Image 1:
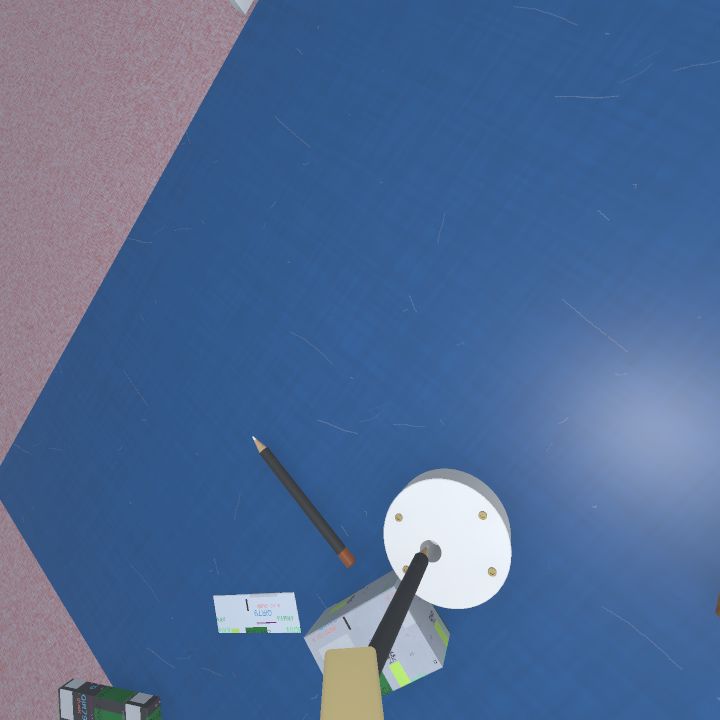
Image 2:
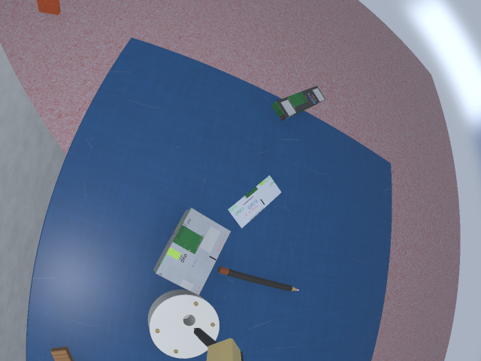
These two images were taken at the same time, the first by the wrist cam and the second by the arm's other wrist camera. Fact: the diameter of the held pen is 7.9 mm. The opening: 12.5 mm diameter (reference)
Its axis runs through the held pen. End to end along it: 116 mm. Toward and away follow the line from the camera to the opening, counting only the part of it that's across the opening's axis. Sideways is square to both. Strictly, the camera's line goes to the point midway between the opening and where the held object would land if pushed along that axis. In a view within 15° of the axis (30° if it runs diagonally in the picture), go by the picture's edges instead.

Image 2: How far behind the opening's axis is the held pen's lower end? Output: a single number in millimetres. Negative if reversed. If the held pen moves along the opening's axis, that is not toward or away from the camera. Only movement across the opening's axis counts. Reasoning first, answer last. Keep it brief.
Image 2: leading end at [194, 328], opening at [189, 320]
Image 1: leading end at [427, 545], opening at [430, 551]
Let g be the gap along the axis, d the offset away from image 2's camera, and s the offset to the right in image 2
s ≈ -0.8 mm
In image 2 it looks 9.1 mm out along the axis: 0.38 g + 0.93 d = 9.1
In image 1 it looks -1.8 mm out along the axis: 0.44 g - 0.79 d + 0.43 s = -1.8
Solving: g = 8.2 mm, d = 6.4 mm
Answer: 6.4
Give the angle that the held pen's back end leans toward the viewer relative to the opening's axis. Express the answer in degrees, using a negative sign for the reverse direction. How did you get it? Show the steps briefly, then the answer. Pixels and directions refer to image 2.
If it were straight, the held pen would be seen about 24° from end-on
It's seen about 19° from end-on
Its back end leans 24 - 19 = 5° toward the viewer, so its leading end points away from the viewer
Answer: 5
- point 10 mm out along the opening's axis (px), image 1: [427, 559]
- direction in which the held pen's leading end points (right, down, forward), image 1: [0.39, -0.05, 0.92]
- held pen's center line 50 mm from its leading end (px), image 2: [209, 342]
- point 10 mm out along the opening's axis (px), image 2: [191, 323]
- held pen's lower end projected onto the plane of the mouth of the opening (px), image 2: [192, 325]
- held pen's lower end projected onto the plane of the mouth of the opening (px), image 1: [430, 539]
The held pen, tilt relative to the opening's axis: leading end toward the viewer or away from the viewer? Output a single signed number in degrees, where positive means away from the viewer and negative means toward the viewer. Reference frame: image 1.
-6
